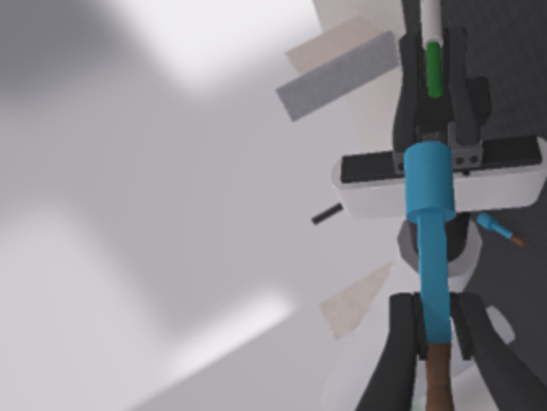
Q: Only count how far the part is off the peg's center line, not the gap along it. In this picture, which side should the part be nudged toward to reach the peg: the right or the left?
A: It should be nudged toward the right.
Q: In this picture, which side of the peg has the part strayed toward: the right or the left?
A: It has strayed toward the left.
